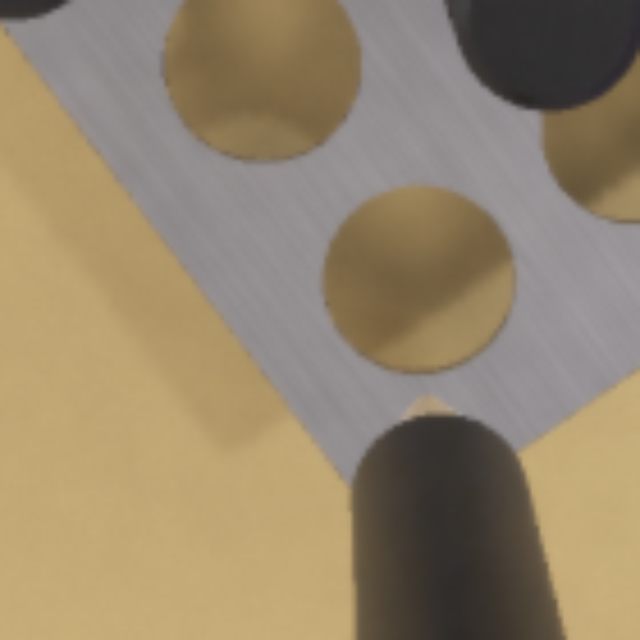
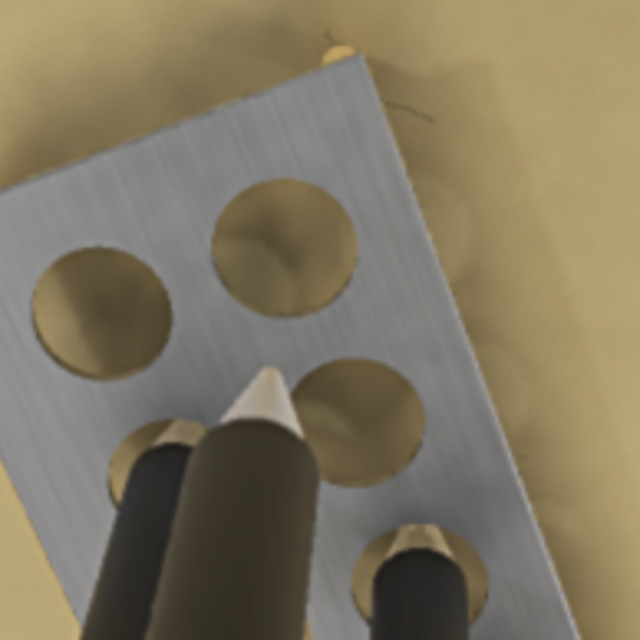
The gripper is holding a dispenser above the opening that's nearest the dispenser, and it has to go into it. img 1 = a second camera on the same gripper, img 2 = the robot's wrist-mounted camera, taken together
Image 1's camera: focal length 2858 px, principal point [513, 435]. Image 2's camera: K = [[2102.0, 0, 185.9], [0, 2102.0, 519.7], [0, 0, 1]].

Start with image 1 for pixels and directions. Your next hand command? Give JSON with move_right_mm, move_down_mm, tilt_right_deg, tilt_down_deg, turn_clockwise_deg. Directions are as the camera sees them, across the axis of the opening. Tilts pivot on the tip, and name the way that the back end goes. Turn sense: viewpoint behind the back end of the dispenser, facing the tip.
{"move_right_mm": 0.8, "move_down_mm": -0.6, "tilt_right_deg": 0, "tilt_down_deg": 0, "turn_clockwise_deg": 0}
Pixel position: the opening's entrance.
[419, 281]
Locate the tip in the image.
[427, 408]
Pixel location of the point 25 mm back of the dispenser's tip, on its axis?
[439, 499]
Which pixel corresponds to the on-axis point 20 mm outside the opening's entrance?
[427, 331]
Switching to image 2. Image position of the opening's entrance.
[284, 249]
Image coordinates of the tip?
[270, 377]
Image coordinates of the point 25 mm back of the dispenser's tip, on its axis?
[253, 477]
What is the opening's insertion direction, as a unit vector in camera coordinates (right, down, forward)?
[0.10, -0.43, 0.90]
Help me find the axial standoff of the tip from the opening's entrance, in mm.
43.1
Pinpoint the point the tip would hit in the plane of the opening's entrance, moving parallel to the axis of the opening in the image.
[292, 246]
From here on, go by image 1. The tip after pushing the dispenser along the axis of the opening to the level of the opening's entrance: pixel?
[410, 287]
